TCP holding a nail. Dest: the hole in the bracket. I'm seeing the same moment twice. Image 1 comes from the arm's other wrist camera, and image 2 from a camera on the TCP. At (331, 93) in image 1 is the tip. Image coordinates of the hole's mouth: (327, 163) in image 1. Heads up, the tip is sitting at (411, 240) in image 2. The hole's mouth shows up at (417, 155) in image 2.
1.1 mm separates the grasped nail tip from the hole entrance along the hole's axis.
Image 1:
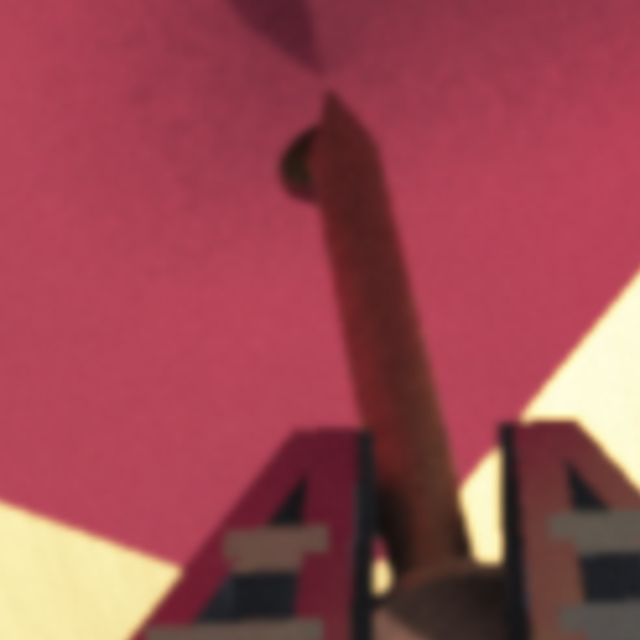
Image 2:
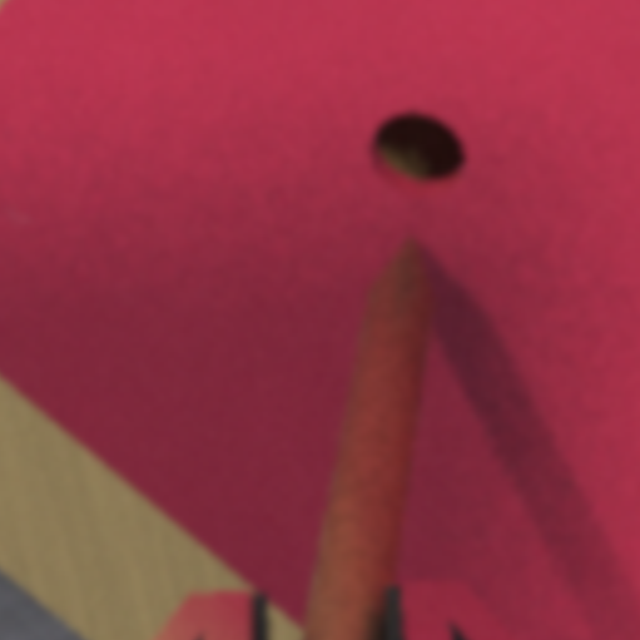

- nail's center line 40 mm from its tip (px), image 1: (424, 526)
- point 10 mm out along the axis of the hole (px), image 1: (360, 251)
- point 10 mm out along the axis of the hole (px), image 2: (389, 232)
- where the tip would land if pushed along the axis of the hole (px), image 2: (414, 232)
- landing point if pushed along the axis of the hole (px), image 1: (327, 84)
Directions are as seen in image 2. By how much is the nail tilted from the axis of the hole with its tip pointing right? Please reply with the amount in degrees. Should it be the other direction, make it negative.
-6
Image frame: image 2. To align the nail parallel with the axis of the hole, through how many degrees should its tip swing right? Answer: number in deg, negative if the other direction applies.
6
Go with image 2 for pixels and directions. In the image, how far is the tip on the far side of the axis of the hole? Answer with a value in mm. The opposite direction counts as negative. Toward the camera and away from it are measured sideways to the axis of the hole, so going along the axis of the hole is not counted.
6.7
